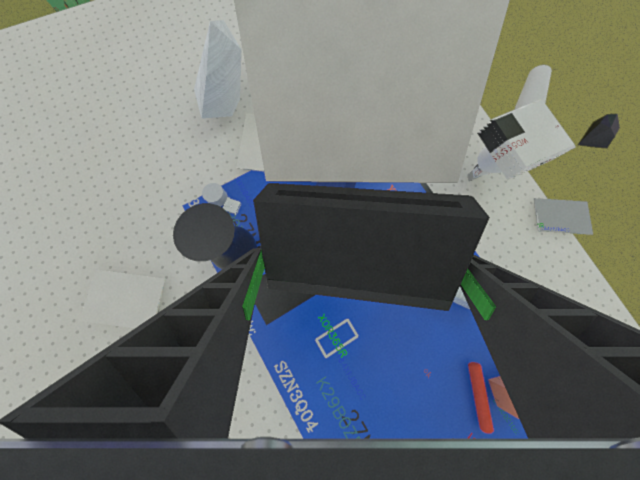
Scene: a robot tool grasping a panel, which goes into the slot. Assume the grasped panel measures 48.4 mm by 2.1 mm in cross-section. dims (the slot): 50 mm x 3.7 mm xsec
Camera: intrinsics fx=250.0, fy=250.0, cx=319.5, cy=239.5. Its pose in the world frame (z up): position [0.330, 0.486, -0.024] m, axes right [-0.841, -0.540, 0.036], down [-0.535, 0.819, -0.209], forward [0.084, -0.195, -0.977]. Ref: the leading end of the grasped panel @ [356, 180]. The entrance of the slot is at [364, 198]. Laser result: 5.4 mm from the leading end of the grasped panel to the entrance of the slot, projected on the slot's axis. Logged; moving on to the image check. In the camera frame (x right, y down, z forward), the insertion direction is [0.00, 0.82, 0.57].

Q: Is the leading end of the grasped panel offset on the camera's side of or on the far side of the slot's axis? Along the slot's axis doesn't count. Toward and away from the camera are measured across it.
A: Camera's side
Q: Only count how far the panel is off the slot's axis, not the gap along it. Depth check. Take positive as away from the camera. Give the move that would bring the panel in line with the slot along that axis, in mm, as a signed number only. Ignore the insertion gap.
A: +1.5
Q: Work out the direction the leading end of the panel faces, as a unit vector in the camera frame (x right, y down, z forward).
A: [0.05, 0.82, 0.57]
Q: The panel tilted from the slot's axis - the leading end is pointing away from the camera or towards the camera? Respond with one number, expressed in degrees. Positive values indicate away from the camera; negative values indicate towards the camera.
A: 1
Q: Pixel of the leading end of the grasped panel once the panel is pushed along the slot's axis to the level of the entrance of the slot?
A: [355, 199]
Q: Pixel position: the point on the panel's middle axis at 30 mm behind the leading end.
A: [362, 30]
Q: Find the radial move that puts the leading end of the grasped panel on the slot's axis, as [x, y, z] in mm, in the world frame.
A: [-1.8, -2.1, -0.6]
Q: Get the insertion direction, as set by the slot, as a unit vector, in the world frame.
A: [-0.40, 0.56, -0.73]
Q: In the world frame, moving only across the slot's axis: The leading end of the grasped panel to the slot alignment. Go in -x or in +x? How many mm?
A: -x, 1.8 mm
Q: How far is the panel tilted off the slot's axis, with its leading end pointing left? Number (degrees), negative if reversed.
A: -2
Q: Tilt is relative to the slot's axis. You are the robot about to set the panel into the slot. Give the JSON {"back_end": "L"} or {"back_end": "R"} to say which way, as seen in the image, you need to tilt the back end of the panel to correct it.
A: {"back_end": "R"}
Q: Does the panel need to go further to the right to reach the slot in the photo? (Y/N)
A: Y
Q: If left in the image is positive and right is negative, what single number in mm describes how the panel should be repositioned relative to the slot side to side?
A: -2.4 mm
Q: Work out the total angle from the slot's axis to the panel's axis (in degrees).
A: 3 degrees
